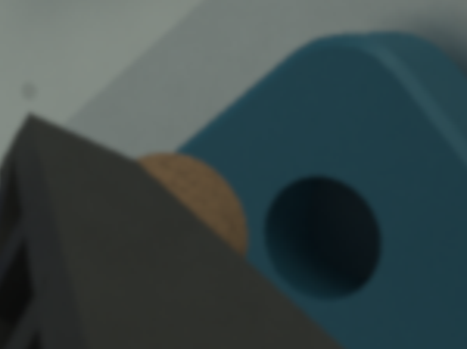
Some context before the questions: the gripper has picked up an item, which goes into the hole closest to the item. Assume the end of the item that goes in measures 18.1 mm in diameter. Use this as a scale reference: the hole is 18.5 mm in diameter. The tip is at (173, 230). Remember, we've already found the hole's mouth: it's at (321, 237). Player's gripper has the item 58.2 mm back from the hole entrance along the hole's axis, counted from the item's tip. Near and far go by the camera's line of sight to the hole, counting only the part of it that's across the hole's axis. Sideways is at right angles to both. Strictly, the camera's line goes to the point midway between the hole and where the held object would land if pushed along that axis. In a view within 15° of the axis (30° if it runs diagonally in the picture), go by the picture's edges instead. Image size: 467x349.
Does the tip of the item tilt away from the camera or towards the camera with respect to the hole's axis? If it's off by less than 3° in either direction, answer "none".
Away
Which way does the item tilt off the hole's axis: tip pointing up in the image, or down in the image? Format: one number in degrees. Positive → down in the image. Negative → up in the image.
-5
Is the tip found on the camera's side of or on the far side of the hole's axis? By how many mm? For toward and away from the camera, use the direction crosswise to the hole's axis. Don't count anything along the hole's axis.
Camera's side, 6.3 mm
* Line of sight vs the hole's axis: 21°
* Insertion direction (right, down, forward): [0.50, 0.06, 0.86]
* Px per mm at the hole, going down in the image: 6.9
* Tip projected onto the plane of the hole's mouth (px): (337, 175)
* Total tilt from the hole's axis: 8°
